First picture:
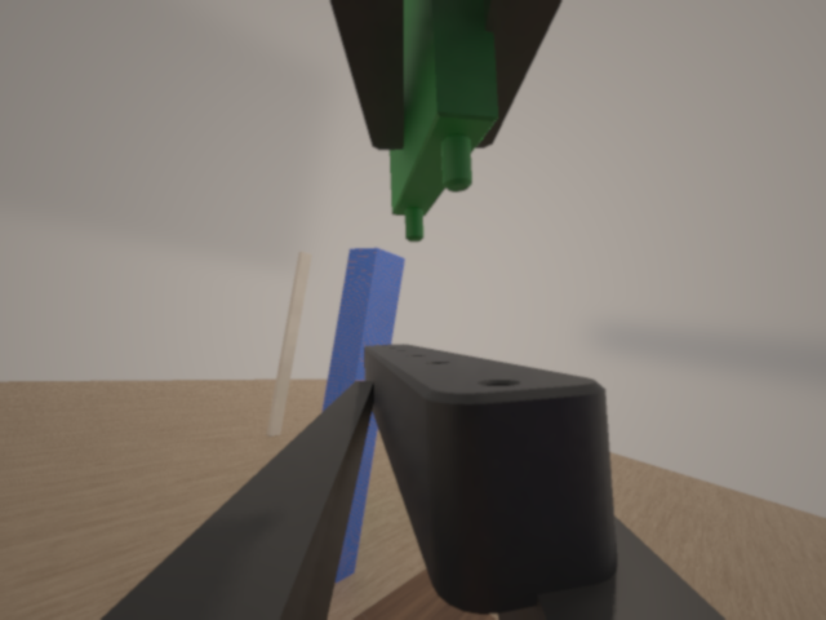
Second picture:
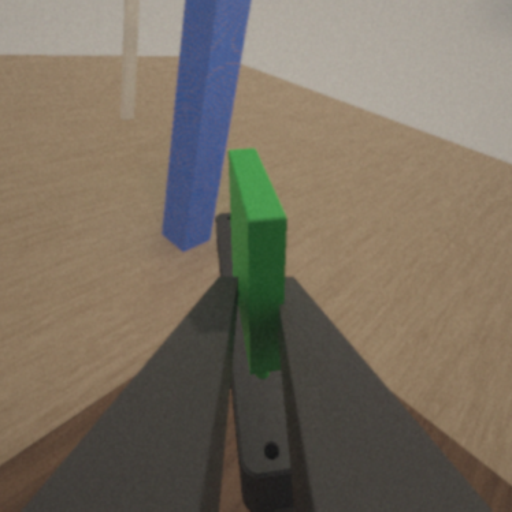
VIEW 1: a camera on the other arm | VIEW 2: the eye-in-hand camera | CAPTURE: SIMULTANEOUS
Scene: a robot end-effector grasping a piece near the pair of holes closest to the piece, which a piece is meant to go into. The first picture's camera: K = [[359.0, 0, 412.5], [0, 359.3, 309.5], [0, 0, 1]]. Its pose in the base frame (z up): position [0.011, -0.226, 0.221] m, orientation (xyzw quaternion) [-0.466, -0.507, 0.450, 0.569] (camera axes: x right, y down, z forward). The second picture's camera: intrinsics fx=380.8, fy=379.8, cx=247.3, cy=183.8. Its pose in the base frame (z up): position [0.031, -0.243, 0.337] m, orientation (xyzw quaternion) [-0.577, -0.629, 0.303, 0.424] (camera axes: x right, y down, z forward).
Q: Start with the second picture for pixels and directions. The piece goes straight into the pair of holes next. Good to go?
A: No. Shift the piece 3.0 mm right and 5.9 mm closer to the camera. Then guide it straight in.
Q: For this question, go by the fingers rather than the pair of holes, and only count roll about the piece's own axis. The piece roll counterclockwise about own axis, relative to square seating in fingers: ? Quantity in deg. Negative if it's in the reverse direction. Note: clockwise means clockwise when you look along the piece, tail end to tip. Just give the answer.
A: 9.5
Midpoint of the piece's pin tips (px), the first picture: [431, 220]
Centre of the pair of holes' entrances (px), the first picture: [460, 370]
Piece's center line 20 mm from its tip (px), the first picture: [426, 114]
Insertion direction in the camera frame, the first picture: [0.04, 1.00, -0.06]
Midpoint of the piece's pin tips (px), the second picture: [253, 332]
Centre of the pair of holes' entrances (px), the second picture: [263, 403]
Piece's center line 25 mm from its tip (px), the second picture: [253, 270]
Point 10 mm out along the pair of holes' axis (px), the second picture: [263, 384]
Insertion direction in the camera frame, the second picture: [0.01, 0.89, 0.45]
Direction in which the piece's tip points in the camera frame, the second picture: [0.01, 0.89, 0.45]
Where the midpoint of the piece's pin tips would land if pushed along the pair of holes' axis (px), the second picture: [254, 387]
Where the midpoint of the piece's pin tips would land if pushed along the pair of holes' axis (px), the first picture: [438, 367]
